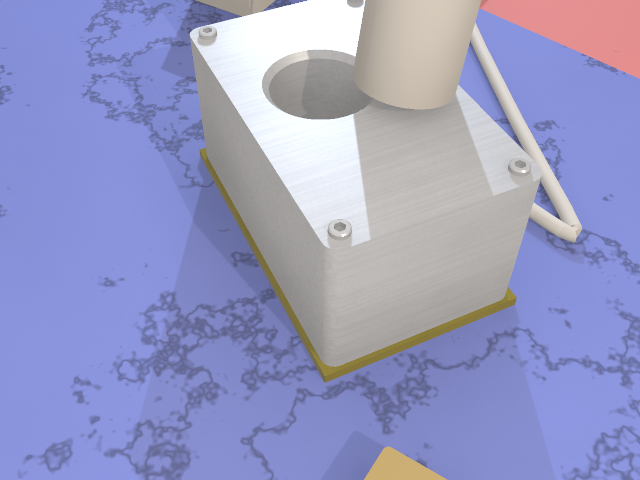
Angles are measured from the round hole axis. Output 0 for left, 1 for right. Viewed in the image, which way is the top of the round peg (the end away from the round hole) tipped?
1
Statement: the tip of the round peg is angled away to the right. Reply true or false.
false
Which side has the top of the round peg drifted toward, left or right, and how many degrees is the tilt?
Right, 7°
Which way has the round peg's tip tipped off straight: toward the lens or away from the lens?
Toward the lens, by 8°.
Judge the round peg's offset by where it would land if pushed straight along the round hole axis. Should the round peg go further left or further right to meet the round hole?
left
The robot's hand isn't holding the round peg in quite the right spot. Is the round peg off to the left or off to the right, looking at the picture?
It's off to the right.
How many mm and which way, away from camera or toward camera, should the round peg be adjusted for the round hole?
1.7 mm away from the camera.
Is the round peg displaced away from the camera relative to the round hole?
No
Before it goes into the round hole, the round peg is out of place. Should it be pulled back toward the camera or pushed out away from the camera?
Pushed out
